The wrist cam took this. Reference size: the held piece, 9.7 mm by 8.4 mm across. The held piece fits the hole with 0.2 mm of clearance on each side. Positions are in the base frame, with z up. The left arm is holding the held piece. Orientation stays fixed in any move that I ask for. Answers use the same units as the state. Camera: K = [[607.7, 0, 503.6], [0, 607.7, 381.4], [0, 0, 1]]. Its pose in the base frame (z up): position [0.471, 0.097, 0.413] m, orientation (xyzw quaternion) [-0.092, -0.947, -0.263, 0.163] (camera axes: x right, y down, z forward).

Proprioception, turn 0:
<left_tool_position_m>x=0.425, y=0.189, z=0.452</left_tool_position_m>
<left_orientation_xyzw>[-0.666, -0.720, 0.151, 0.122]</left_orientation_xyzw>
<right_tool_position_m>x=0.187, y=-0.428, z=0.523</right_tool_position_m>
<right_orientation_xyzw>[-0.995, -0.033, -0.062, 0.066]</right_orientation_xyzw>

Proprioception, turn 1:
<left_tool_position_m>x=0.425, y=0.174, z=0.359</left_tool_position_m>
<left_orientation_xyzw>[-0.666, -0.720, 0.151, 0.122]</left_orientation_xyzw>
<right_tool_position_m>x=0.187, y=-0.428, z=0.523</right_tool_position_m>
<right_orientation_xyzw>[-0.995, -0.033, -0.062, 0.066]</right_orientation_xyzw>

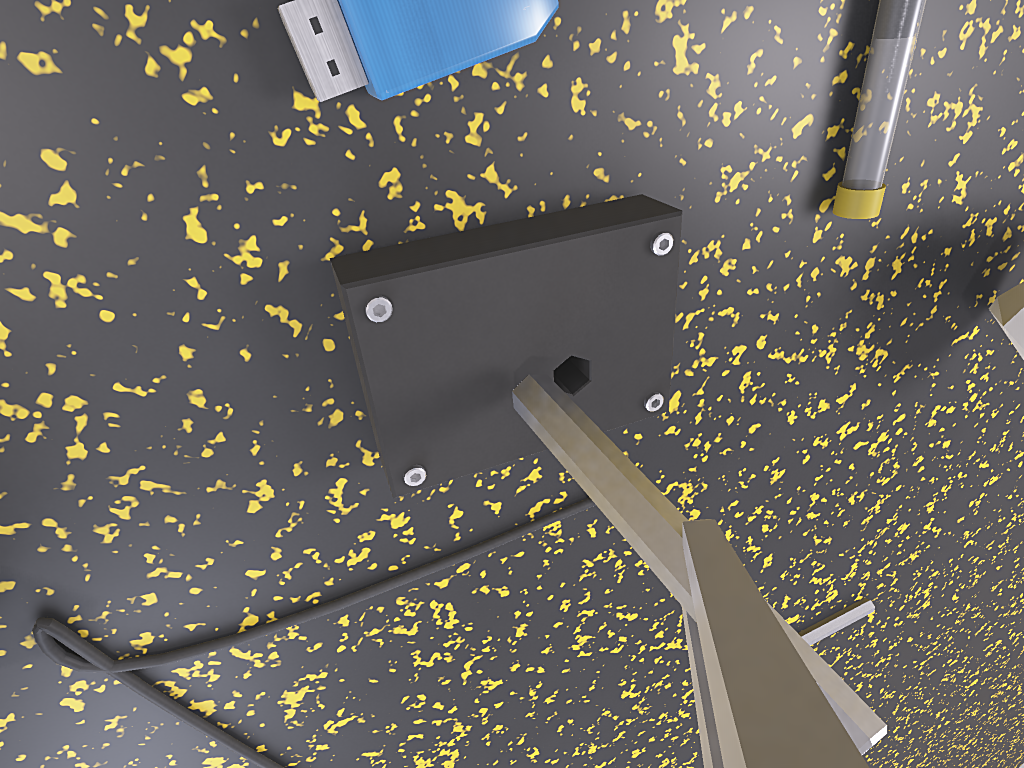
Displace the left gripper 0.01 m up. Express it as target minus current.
x=0.000, y=0.000, z=0.010

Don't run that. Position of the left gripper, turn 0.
x=0.425, y=0.189, z=0.452

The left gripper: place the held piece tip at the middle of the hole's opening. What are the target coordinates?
x=0.413, y=0.177, z=0.354
